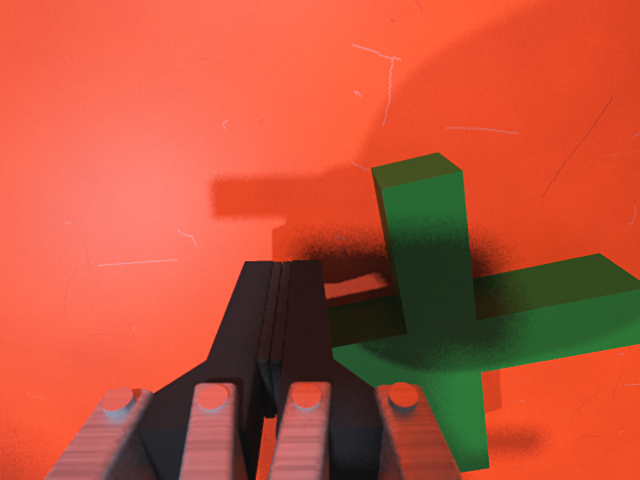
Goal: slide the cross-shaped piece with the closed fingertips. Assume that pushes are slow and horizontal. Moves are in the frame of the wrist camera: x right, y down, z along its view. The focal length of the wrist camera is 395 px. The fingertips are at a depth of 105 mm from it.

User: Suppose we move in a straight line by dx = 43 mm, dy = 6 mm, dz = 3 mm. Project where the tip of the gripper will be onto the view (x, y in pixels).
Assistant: (442, 307)

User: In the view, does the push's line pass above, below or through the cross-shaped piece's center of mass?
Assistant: Above it

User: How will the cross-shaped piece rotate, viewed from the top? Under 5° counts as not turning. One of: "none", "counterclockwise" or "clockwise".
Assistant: clockwise
